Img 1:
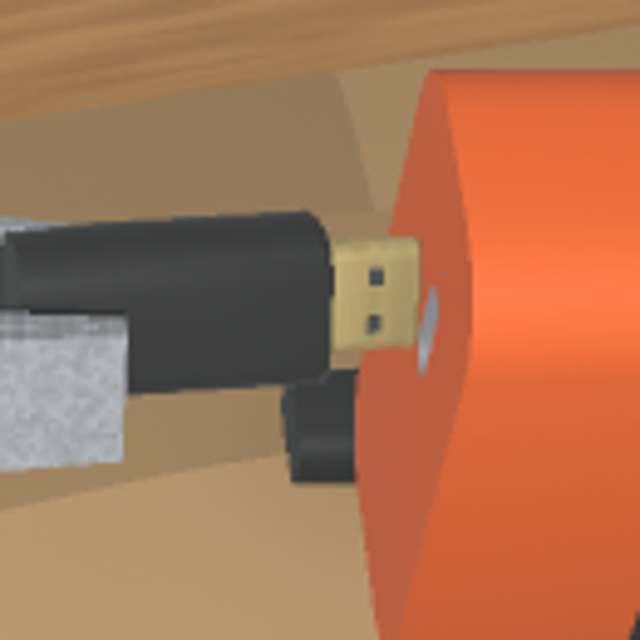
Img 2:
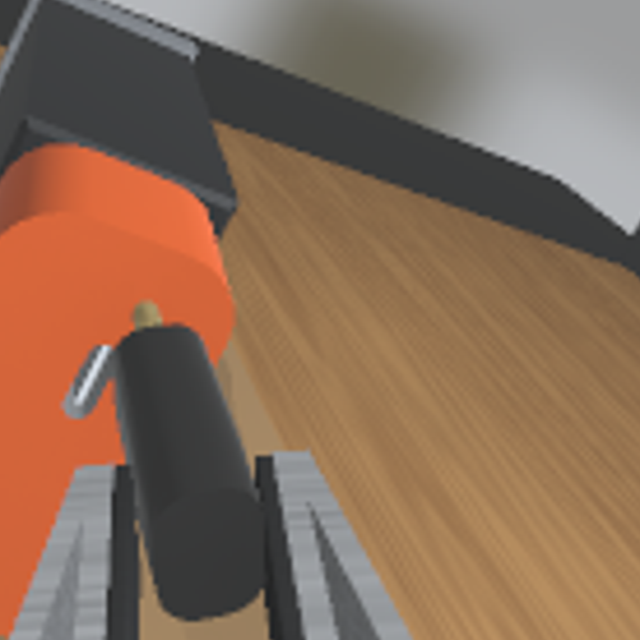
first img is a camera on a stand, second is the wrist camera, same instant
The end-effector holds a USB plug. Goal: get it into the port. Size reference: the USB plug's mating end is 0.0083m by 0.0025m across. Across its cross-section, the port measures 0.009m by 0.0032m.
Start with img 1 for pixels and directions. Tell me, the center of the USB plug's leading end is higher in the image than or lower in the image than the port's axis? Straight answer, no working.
higher

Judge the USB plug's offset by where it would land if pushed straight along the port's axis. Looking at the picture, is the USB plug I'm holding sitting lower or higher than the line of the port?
higher

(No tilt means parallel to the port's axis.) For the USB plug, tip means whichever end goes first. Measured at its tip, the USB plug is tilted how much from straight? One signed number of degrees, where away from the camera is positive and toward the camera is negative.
+4.6°

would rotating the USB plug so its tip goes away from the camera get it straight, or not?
no

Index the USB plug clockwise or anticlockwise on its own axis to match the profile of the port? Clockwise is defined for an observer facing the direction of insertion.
clockwise

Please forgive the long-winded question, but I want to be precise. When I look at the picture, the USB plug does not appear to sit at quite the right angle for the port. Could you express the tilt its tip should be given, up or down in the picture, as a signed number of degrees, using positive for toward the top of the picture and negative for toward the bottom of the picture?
-2.9°

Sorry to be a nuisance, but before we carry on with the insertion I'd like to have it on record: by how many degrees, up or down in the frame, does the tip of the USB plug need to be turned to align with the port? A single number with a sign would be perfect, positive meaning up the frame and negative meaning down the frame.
-2.9°

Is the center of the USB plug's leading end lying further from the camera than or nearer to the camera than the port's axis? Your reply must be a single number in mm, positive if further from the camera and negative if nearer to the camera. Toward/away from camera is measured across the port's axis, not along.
-7.8

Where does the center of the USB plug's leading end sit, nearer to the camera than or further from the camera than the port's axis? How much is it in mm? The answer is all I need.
nearer, 7.8 mm
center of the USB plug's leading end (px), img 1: (416, 290)
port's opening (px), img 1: (427, 330)
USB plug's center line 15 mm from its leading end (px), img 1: (206, 303)
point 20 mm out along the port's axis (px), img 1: (151, 332)
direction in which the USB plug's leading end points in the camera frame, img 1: [0.99, -0.06, 0.11]
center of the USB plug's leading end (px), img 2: (147, 337)
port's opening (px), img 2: (90, 382)
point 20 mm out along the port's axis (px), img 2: (93, 523)
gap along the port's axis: 2.2 mm
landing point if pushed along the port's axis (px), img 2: (145, 325)
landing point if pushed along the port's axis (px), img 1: (447, 290)

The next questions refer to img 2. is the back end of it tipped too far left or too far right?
right

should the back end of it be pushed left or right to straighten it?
left
